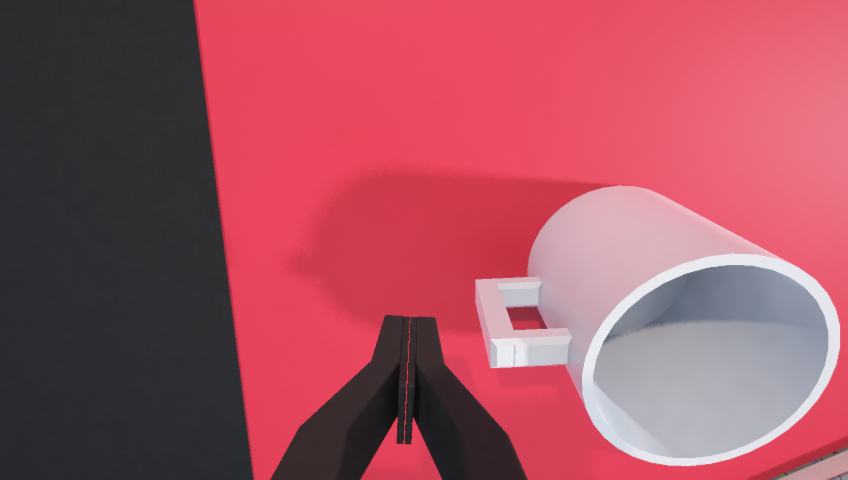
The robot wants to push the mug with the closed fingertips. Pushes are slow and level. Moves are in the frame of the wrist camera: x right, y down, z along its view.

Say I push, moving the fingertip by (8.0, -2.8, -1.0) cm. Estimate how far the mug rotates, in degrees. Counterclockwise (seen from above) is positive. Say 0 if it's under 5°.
-32

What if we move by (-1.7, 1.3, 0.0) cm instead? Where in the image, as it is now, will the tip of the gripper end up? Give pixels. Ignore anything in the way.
(358, 381)

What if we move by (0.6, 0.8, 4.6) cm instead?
(425, 336)

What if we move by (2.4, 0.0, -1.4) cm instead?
(485, 354)

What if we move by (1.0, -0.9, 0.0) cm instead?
(438, 315)
